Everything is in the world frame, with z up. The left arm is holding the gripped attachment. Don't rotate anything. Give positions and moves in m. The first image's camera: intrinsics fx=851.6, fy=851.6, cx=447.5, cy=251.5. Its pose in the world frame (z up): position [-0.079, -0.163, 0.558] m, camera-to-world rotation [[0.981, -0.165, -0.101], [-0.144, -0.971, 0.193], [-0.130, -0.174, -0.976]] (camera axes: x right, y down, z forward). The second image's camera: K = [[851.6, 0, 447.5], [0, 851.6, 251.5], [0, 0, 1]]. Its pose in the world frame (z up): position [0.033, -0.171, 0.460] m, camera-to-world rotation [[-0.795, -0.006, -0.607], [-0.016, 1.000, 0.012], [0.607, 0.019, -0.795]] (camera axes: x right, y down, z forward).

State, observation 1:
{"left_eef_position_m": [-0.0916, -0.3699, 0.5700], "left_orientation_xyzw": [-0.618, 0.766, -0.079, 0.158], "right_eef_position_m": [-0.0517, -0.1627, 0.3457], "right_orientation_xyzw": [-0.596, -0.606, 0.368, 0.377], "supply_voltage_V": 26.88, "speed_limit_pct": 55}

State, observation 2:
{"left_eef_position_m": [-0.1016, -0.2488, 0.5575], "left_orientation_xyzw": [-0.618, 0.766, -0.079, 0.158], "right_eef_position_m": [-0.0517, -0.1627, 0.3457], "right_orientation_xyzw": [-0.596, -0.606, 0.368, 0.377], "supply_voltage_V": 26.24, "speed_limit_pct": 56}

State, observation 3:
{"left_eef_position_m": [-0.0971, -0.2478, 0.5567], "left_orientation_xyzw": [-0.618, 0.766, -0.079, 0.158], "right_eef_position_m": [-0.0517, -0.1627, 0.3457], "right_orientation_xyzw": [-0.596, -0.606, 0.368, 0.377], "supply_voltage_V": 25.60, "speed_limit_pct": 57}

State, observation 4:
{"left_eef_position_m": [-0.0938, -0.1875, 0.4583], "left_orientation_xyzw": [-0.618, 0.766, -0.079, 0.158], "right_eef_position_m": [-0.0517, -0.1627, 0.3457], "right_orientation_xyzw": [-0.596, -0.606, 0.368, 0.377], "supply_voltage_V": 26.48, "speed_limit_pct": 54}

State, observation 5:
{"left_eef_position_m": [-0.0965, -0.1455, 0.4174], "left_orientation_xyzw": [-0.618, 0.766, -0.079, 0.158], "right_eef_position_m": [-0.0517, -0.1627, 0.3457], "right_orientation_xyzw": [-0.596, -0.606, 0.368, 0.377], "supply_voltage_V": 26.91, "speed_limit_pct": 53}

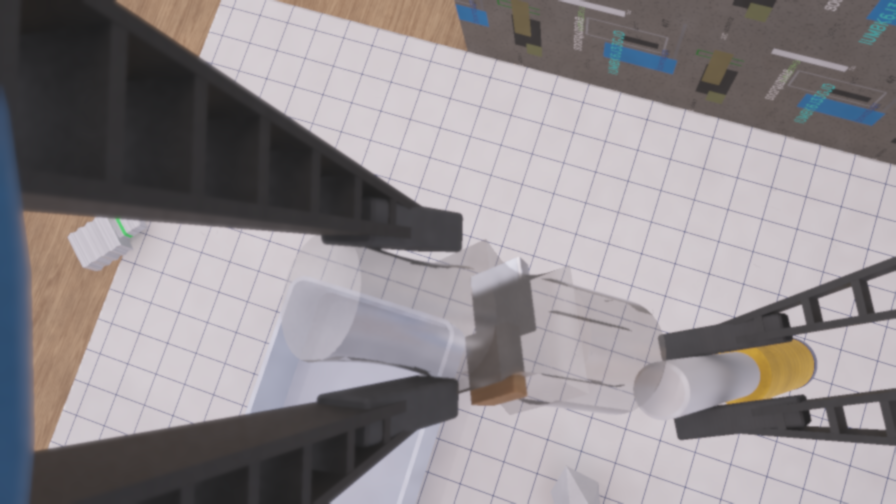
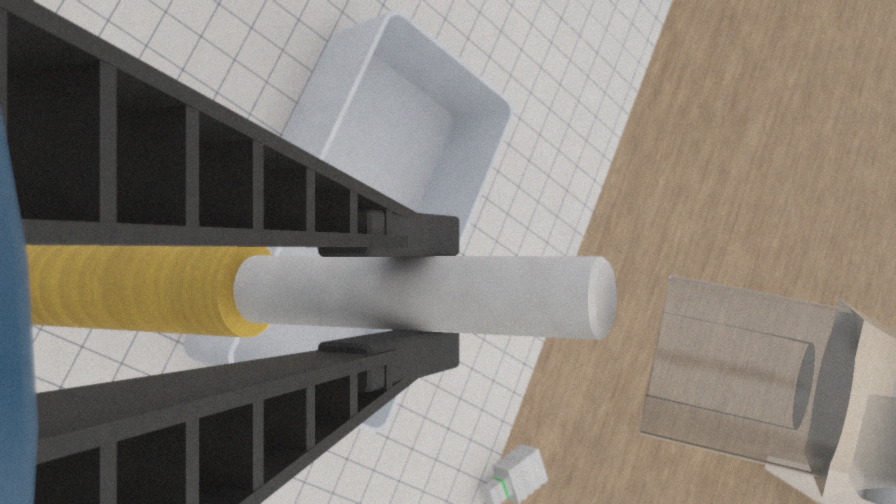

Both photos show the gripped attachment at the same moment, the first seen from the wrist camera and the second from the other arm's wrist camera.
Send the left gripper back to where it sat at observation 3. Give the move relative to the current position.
[-0.0006, -0.1023, 0.1393]
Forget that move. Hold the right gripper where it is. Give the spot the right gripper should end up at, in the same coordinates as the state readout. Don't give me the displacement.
[-0.0517, -0.1627, 0.3457]
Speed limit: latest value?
53%
